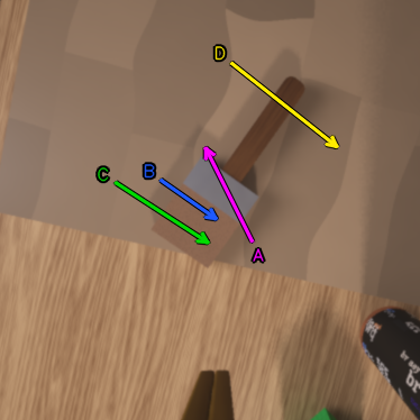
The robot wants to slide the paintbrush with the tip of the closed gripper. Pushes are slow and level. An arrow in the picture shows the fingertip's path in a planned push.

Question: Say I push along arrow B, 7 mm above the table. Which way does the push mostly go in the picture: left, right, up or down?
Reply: right

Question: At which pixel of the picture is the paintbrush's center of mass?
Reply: (225, 184)

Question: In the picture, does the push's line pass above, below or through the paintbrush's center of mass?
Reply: Below it

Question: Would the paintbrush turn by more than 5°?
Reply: Yes
